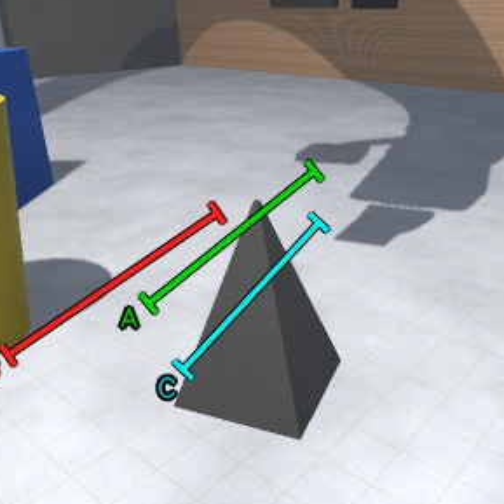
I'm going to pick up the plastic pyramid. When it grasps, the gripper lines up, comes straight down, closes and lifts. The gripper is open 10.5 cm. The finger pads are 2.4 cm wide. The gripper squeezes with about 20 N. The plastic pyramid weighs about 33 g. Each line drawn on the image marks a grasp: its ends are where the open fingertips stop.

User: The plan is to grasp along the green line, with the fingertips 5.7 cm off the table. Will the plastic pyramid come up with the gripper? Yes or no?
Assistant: Yes
